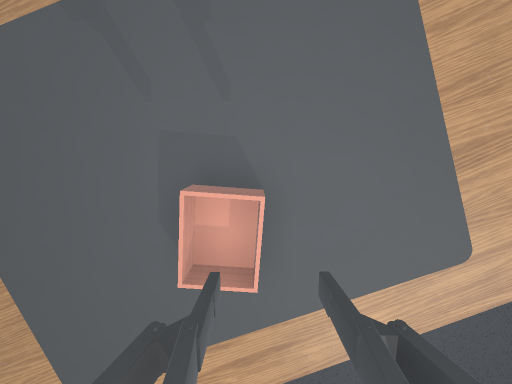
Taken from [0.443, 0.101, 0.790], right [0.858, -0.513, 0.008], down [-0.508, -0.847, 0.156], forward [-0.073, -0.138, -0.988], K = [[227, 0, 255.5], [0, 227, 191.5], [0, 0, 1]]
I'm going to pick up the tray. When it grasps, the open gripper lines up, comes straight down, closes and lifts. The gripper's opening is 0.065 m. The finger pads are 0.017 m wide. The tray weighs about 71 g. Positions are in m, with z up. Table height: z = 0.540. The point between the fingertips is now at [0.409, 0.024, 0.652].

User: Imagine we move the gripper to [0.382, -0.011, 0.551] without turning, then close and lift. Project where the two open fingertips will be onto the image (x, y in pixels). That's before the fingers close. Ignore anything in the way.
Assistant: [229, 270] and [287, 269]

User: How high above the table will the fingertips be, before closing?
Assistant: 0.011 m

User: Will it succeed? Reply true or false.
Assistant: false

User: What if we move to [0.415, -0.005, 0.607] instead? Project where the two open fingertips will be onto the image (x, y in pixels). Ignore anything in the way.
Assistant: [252, 279] and [327, 278]

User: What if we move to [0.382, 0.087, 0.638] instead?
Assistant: [141, 219] and [236, 218]

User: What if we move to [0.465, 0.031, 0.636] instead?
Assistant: [286, 225] and [378, 225]

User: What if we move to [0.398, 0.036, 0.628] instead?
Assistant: [204, 261] and [290, 261]

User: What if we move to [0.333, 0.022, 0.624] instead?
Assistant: [147, 311] and [227, 310]

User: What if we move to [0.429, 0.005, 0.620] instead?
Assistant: [260, 268] and [341, 268]

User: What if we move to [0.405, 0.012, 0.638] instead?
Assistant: [228, 289] and [317, 288]
